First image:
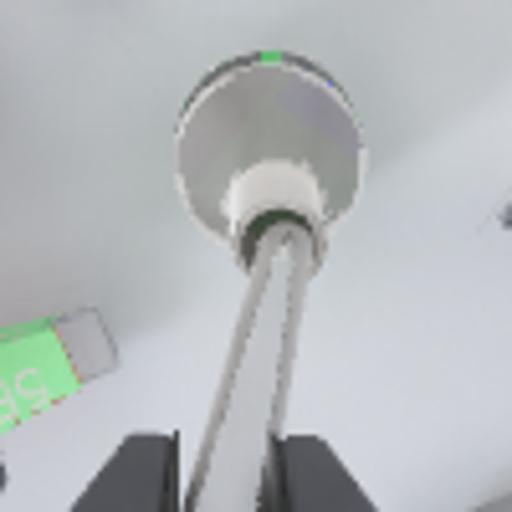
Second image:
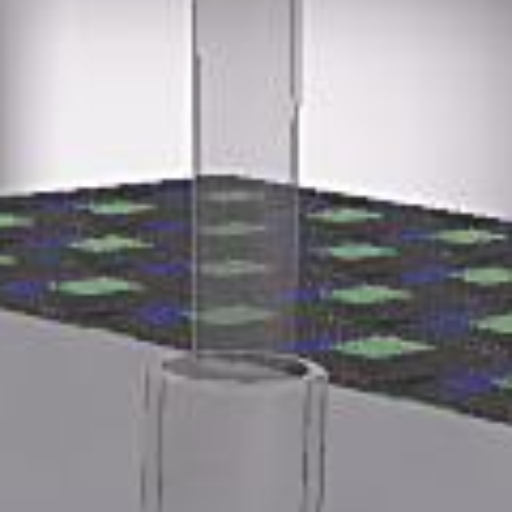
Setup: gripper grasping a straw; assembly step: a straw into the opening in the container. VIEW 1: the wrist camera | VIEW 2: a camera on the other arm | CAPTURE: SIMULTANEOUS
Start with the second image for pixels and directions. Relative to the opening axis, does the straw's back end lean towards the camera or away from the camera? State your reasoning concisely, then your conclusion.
If it were straight, the straw would be seen about 79° from end-on
It's seen about 74° from end-on
Its back end leans 79 - 74 = 5° towards the camera, so its leading end points away from the camera
=> Towards
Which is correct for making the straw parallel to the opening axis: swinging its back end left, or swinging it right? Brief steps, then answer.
Leading end at [244, 359]
20 mm back along its center line: [245, 134]
If it were straight, that would be at [251, 131]
The difference has a component of 6.3 px left
At about 11.64 px/mm, that's 6.3 / 11.64 = 0.5 mm
Its back end leans asin(0.5 / 20) = 1° that way, so its leading end points right
=> Right
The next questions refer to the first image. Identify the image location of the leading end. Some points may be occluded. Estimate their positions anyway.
[286, 248]
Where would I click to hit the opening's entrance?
[279, 245]
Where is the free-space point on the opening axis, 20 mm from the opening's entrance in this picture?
[282, 278]
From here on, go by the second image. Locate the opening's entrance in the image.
[236, 367]
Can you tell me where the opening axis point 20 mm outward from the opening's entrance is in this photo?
[243, 139]
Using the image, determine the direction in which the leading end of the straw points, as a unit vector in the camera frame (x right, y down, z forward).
[0.00, 0.94, 0.35]
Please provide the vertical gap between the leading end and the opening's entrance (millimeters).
0.6 mm
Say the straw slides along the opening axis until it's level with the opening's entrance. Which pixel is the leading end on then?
[244, 365]
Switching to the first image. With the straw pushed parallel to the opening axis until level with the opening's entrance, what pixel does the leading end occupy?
[285, 248]
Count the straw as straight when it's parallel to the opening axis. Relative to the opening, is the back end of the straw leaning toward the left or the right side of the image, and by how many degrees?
Toward the left side, 5 degrees
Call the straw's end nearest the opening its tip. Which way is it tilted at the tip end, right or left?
right
